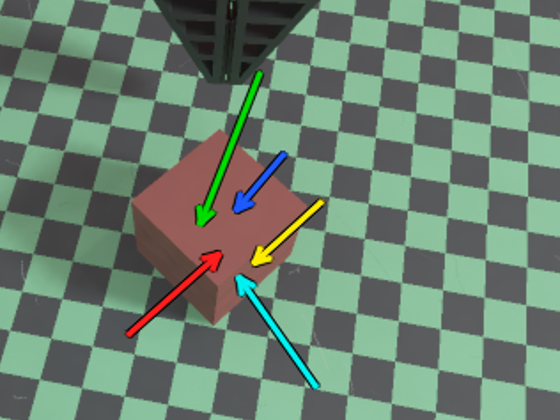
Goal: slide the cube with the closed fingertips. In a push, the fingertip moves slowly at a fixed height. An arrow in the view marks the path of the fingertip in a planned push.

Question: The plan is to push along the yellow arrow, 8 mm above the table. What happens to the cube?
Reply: It slides, and turns clockwise by about 45° (seen from above).
